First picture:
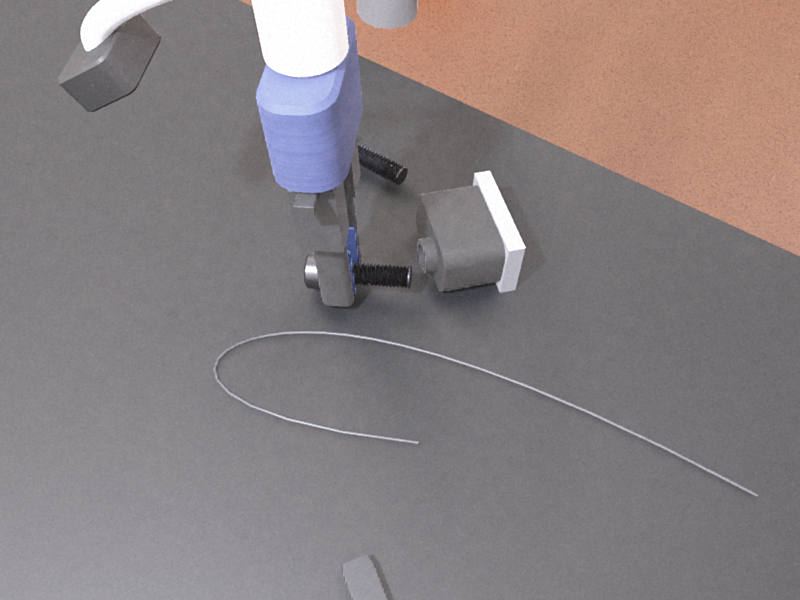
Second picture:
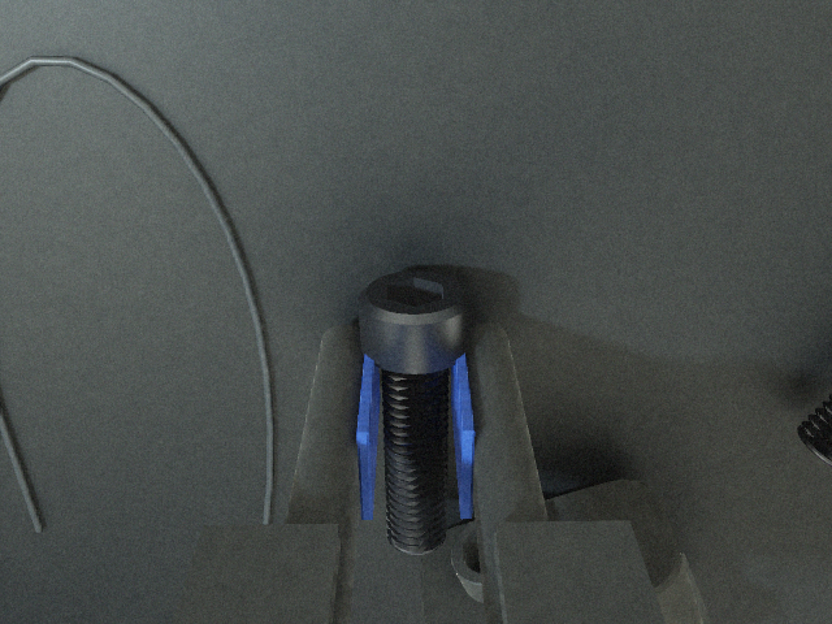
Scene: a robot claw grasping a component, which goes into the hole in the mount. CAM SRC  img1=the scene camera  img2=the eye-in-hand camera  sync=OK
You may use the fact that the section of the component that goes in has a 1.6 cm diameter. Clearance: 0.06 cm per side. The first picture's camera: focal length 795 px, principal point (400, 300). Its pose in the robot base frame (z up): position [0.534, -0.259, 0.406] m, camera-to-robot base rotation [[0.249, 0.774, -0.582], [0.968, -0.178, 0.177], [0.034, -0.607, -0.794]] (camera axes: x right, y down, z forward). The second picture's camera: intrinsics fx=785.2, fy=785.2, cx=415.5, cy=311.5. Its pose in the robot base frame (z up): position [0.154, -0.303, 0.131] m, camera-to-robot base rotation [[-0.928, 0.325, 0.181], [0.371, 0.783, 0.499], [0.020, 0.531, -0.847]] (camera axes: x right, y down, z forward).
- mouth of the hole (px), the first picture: (421, 256)
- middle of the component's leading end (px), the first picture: (410, 277)
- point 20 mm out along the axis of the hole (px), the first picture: (393, 261)
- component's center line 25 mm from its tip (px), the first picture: (374, 274)
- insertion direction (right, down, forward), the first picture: [0.97, -0.18, 0.18]
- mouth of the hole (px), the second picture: (492, 546)
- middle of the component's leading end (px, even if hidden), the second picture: (416, 534)
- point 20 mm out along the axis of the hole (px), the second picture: (466, 496)
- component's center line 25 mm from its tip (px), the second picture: (416, 458)
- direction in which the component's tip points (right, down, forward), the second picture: [0.01, 0.88, 0.47]
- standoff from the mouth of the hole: 12.2 mm
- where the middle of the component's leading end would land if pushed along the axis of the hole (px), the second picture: (433, 563)
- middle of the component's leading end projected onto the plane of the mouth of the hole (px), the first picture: (428, 274)

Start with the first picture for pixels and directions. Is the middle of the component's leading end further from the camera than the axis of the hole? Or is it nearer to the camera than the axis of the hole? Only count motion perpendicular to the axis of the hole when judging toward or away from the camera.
nearer

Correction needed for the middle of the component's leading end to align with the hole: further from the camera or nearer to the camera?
further

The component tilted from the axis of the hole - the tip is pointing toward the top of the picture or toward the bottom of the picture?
down

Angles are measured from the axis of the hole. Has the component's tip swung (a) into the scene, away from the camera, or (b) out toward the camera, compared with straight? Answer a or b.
b

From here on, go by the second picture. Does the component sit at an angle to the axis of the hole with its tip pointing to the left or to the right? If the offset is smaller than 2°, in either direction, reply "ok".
left

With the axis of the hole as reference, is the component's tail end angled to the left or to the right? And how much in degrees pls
22° right
